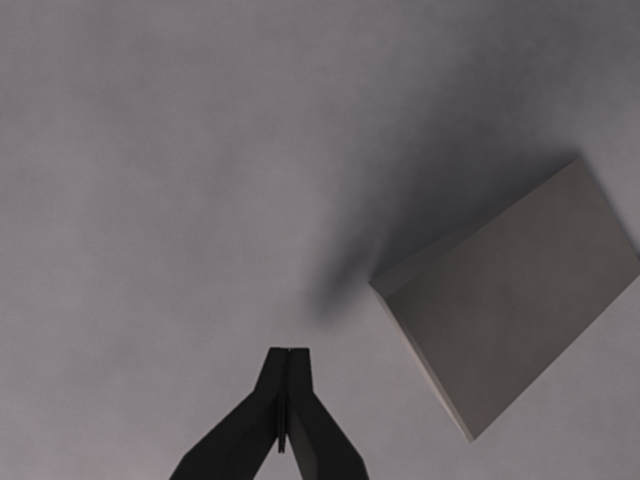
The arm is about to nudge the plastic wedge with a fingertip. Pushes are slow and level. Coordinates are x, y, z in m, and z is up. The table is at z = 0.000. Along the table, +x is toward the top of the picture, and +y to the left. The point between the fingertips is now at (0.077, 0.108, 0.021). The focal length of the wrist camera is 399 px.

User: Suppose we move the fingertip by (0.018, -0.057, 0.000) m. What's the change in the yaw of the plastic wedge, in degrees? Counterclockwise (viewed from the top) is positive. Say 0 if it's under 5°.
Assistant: 0
